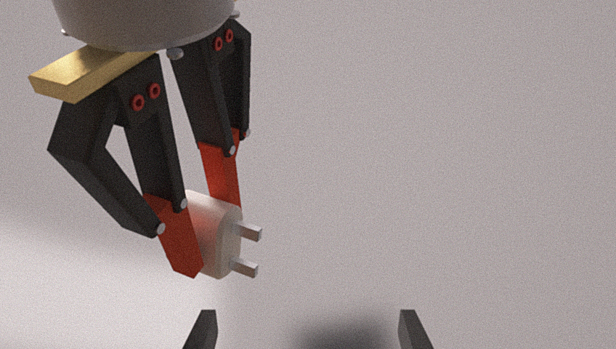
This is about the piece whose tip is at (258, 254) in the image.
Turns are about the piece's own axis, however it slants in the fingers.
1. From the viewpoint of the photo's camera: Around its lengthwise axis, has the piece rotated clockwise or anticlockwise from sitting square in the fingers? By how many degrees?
clockwise, 20°
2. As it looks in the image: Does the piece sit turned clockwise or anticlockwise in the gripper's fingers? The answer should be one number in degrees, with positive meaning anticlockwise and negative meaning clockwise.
-20
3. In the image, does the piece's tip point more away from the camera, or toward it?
toward
